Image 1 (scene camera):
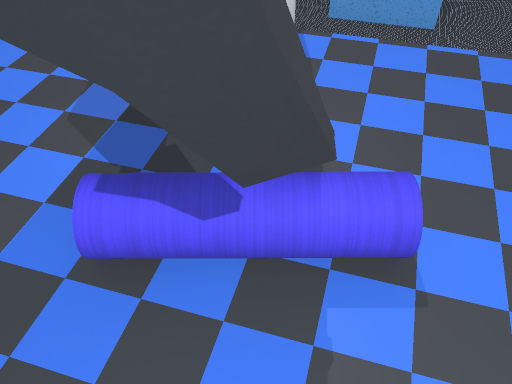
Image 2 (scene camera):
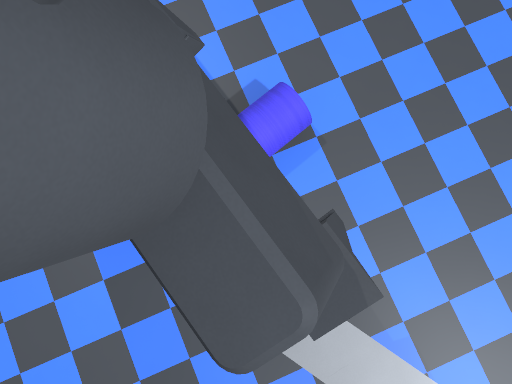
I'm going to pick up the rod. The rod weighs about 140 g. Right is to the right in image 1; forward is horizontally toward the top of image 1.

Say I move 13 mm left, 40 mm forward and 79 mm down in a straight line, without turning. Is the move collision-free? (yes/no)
yes
